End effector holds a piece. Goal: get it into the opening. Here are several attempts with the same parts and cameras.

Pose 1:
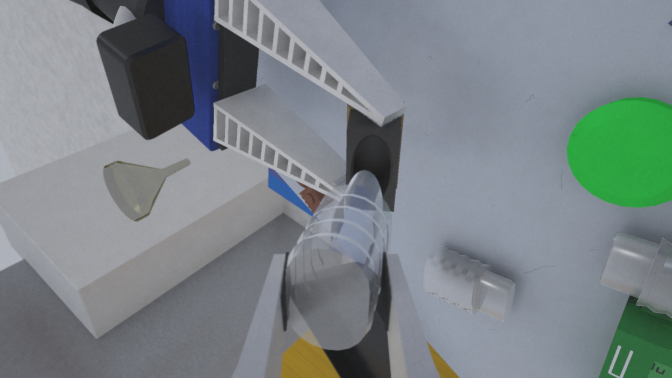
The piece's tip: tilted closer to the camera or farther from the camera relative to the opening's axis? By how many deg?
8.8° farther
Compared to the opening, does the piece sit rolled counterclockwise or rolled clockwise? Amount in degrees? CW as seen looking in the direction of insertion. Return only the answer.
0.0°
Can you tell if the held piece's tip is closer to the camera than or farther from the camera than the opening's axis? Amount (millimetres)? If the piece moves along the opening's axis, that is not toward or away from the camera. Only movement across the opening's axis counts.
3.2 mm closer
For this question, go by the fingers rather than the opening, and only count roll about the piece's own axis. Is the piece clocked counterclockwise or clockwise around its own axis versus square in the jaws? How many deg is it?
1.6° clockwise

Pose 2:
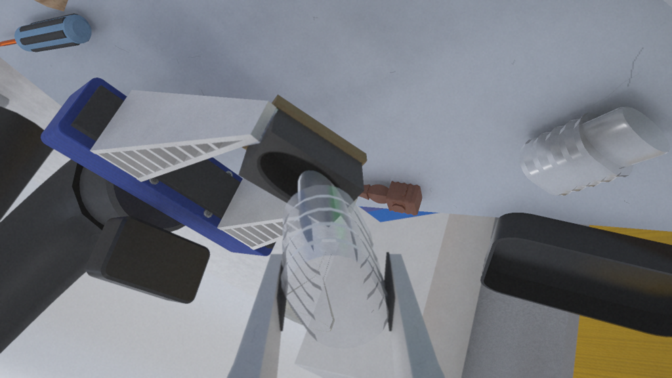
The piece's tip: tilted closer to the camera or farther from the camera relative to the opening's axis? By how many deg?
7.0° farther
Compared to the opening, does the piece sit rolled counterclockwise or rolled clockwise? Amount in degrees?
27.9° clockwise
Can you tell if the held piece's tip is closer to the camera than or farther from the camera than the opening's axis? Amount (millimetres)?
7.8 mm farther
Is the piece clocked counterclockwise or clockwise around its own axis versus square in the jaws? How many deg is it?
25.5° counterclockwise
